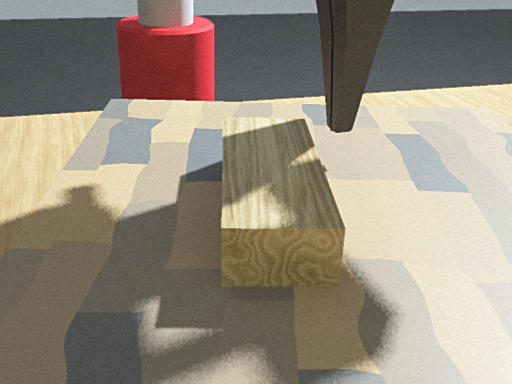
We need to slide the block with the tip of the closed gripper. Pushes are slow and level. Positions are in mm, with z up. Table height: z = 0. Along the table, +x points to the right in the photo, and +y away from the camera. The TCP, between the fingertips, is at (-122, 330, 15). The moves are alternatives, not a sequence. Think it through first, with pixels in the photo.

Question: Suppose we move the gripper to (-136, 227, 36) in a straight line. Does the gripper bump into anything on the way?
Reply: Path of the gripper's tip: (339, 130) to (342, 175)
Height above the table: 15 mm to 36 mm
Nothing is in the way.
Answer: No.

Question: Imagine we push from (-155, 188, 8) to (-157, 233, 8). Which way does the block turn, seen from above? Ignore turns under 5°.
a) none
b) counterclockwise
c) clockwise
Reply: Center of mass: (270, 186)
Path: (288, 308) to (277, 234)
The line of the push goes through the center of mass.
That leaves almost no lever to turn it.
Answer: a

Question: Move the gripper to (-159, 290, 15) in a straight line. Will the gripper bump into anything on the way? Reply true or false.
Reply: Path of the gripper's tip: (339, 130) to (269, 157)
Height above the table: 15 mm to 15 mm
After 18 mm, a finger hits the block at (305, 119).
Answer: true
